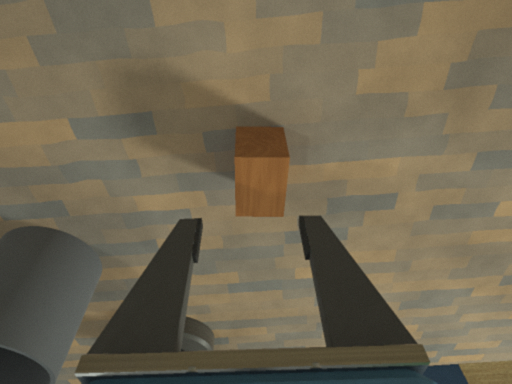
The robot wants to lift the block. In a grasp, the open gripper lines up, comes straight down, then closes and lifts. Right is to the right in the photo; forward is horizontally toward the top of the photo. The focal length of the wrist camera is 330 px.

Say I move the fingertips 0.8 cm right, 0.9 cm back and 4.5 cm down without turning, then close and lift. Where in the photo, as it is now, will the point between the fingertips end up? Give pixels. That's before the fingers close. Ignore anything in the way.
(262, 180)

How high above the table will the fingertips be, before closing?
3.0 cm

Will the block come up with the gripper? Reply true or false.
true

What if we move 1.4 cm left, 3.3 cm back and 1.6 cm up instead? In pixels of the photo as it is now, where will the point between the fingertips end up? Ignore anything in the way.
(223, 292)

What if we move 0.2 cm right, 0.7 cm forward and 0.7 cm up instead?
(254, 219)
